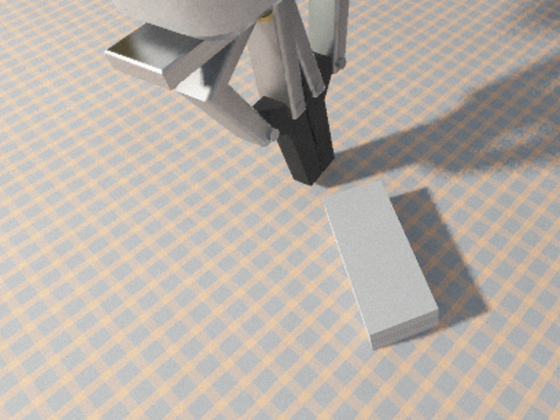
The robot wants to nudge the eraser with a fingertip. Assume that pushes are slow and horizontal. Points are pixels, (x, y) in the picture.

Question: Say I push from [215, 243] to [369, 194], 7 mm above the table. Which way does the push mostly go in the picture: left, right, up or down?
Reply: right

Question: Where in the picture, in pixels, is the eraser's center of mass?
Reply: [377, 258]

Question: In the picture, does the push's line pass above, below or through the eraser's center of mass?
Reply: Above it

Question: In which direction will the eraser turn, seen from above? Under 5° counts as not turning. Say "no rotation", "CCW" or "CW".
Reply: CW
